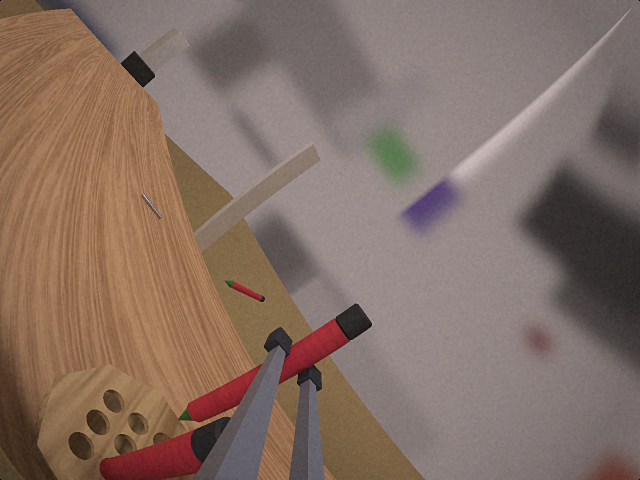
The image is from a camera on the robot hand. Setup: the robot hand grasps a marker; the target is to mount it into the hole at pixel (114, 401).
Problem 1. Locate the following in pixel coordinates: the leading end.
(178, 419)
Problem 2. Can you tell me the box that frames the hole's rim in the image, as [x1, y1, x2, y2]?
[103, 389, 124, 413]
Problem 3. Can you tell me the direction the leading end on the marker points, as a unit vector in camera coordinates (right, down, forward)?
[-0.82, 0.57, -0.04]
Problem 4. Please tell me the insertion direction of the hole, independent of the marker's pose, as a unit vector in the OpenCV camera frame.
[-0.80, 0.60, 0.00]
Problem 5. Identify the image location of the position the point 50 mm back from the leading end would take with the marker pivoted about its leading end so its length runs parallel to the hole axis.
(233, 391)
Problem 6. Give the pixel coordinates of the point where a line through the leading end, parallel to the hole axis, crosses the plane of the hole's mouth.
(171, 422)
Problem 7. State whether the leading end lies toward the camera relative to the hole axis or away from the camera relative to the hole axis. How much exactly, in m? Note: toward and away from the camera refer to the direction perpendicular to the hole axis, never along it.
away, 0.0296 m
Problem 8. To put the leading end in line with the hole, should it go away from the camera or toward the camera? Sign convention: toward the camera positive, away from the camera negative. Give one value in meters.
0.0296
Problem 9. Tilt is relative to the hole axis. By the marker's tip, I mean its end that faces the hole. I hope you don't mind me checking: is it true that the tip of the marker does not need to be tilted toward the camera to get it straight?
Yes
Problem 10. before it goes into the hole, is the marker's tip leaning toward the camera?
yes
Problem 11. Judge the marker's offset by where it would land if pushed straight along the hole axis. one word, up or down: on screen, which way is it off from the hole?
down
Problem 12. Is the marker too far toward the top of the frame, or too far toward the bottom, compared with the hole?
Too far toward the bottom
